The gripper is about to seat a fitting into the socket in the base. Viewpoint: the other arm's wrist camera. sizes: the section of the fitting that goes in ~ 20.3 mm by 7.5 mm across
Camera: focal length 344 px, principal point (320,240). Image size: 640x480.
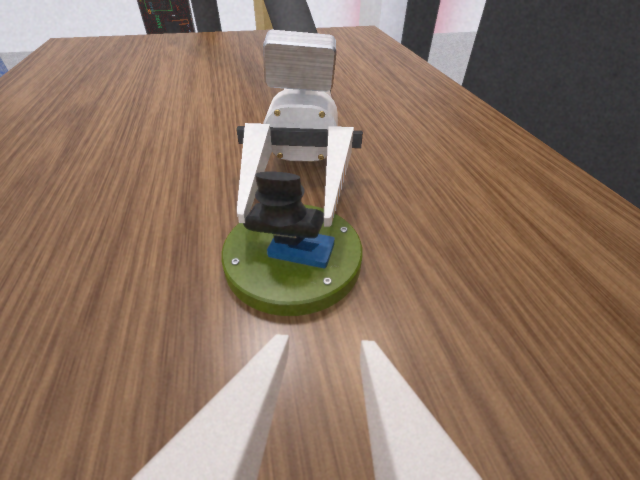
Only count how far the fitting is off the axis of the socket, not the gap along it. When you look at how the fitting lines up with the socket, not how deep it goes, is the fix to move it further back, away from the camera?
No
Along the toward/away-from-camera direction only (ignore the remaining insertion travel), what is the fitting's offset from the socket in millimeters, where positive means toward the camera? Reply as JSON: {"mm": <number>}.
{"mm": -2}
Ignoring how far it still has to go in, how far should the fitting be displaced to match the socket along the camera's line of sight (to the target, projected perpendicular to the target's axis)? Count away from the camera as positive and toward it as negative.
-2 mm
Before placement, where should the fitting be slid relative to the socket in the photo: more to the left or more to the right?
It should be slid more to the right.
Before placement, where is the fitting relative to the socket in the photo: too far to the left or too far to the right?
It's too far to the left.
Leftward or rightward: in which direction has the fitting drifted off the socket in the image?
Leftward
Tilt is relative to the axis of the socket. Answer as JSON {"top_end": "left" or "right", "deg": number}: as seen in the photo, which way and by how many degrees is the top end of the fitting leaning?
{"top_end": "left", "deg": 4}
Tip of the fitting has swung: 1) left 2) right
2
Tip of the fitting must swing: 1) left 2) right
1
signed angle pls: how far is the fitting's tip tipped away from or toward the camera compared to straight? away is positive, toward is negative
-3°
